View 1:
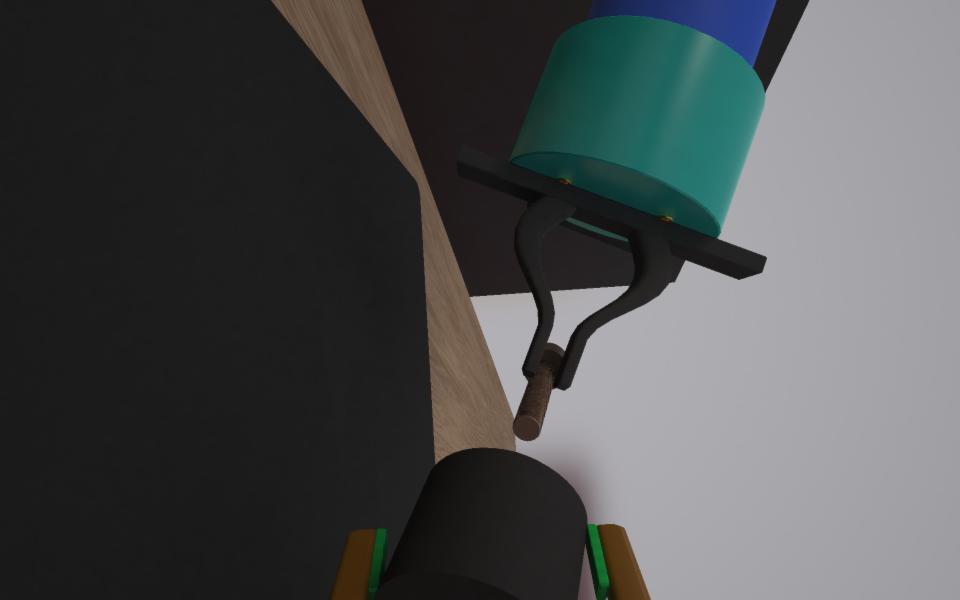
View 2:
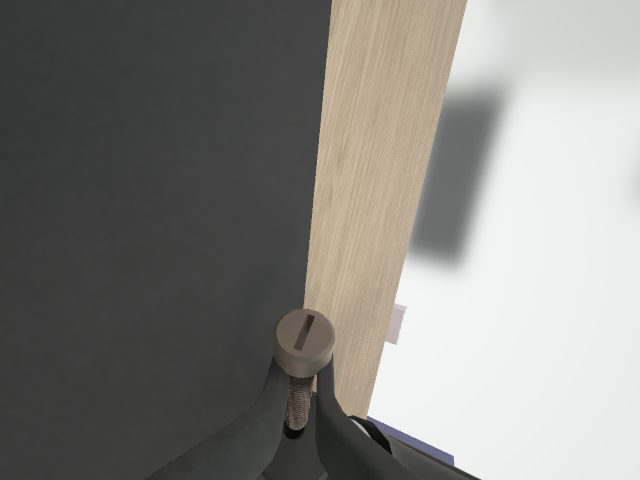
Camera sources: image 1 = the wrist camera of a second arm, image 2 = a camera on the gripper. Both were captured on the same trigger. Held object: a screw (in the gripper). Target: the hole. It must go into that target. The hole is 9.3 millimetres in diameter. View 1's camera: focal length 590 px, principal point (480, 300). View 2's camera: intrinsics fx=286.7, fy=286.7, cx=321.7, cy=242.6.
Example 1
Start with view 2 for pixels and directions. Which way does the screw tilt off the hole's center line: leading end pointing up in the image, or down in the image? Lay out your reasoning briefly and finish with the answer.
Leading end at (296, 417)
50 mm back along its center line: (304, 334)
If it were straight, that would be at (289, 394)
The difference has a component of 61.6 px up in the image
At about 4.59 px/mm, that's 61.6 / 4.59 = 13.4 mm
Its tail end leans asin(13.4 / 50) = 16° that way, so its leading end points down in the image
Answer: Down
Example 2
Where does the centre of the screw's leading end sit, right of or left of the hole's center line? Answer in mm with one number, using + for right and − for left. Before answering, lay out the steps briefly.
Leading end at (296, 417), hole at (293, 426)
Gap along the axis ≈ 28.9 mm
Pushed straight in, it lands at (298, 424)
Its miss has a component of 5.3 px right
Scale that way ≈ 2.31 px/mm
Offset = 5.3 / 2.31 = 2.3 mm
Answer: 2.3
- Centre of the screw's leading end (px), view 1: (526, 428)
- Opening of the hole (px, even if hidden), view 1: (493, 508)
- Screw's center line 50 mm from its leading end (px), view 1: (547, 363)
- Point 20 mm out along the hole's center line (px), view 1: (512, 447)
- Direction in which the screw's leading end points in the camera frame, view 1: [-0.22, 0.26, -0.94]
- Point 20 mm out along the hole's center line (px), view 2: (291, 422)
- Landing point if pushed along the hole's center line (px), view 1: (501, 514)
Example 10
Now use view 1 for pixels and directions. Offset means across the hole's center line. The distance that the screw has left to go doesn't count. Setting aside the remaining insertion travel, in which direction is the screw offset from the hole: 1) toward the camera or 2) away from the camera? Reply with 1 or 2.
2
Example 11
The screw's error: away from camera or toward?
Away from the camera.
